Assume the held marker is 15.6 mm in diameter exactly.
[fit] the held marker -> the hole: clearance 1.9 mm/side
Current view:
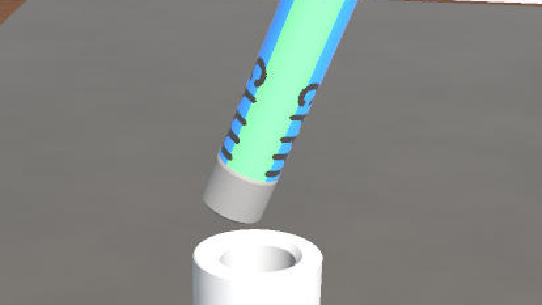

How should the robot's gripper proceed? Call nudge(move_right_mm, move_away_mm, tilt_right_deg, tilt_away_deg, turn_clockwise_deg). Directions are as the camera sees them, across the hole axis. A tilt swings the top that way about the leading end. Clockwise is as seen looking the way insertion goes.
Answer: nudge(7.0, 3.7, -20, 6, 0)
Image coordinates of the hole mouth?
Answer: (258, 253)
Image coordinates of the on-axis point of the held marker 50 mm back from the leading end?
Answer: (310, 20)
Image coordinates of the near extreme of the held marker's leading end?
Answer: (229, 220)
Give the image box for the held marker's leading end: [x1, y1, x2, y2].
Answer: [204, 192, 256, 223]
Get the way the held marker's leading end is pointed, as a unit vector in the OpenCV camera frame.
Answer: [-0.39, 0.77, 0.51]
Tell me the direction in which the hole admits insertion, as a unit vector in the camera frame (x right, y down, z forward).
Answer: [-0.04, 0.88, 0.48]
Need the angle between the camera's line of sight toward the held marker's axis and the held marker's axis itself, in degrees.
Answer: 64°
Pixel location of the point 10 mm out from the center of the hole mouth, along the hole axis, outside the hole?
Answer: (258, 217)
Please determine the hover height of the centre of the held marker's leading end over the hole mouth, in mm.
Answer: 13.6 mm
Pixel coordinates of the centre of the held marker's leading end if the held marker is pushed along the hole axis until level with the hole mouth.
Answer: (230, 259)
